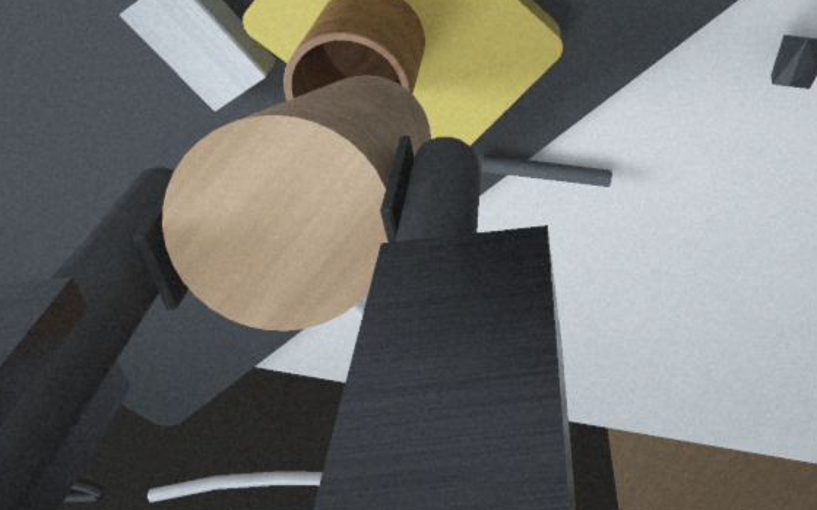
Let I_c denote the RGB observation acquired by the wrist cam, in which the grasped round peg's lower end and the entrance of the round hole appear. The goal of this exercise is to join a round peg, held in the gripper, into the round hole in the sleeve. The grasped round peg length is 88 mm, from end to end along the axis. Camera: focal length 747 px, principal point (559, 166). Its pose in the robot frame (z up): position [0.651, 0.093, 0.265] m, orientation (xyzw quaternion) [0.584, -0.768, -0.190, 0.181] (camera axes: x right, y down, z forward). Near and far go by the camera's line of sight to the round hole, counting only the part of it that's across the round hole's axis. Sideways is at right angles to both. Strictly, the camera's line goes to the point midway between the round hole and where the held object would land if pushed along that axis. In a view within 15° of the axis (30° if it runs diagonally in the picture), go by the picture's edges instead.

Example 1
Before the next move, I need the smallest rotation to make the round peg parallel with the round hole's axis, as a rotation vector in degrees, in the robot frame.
[-8, -18, 0]
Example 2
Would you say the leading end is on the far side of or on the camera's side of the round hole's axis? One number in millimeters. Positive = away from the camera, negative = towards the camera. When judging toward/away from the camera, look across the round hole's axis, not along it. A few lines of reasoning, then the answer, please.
Leading end at (368, 137), round hole at (347, 91)
Gap along the axis ≈ 31.7 mm
Pushed straight in, it lands at (386, 86)
Its miss has a component of 18.9 px towards the camera
Scale that way ≈ 3.03 px/mm
Offset = 18.9 / 3.03 = 6.2 mm
Answer: -6.2
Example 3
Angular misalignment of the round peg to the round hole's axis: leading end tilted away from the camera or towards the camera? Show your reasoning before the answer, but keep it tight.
Leading end at (368, 137)
50 mm back along its center line: (330, 174)
If it were straight, that would be at (328, 254)
The difference has a component of 67.1 px towards the camera
At about 4.16 px/mm, that's 67.1 / 4.16 = 16.1 mm
Its tail end leans asin(16.1 / 50) = 19° that way, so its leading end points away from the camera
Answer: Away
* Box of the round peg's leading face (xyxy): [305, 75, 430, 197]
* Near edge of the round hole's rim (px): (365, 45)
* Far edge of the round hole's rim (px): (330, 135)
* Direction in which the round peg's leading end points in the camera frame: [-0.10, -0.18, 0.98]
